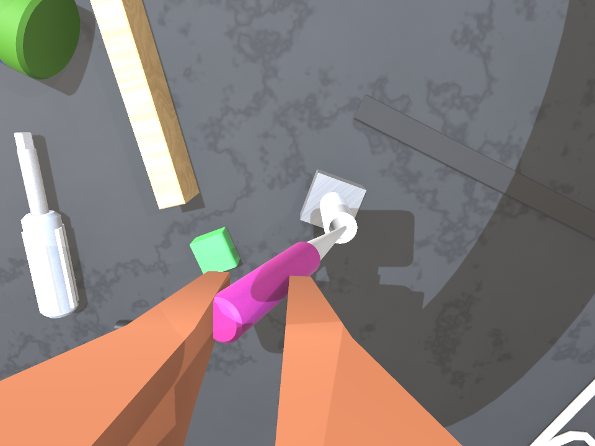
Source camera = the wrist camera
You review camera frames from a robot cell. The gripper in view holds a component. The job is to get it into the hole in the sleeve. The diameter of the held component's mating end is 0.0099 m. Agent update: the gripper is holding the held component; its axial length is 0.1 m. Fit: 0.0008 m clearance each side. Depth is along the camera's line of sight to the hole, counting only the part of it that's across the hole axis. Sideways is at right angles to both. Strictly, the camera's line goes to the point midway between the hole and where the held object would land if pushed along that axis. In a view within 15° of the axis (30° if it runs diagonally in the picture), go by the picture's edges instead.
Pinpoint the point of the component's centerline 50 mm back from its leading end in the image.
(301, 260)

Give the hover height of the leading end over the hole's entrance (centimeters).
1.07 cm

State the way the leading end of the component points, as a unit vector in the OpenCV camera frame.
[0.41, -0.22, 0.88]

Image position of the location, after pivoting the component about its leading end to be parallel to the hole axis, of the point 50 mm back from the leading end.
(360, 269)

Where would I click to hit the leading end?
(344, 227)

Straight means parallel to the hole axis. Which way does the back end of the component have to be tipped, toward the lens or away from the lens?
Away from the lens

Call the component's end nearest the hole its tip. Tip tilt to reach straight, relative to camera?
10.7° toward the camera.

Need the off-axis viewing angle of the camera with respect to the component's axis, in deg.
22.3°

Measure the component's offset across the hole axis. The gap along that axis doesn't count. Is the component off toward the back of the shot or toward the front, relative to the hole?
Toward the front

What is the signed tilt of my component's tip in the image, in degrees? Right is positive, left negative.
21.5°

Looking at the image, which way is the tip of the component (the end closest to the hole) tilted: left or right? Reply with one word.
right

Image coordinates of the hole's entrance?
(340, 228)

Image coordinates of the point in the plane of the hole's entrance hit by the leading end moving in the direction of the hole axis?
(342, 221)

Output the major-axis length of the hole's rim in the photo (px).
23 px

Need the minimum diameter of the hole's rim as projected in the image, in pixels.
22 px

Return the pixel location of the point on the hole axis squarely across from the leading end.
(342, 234)
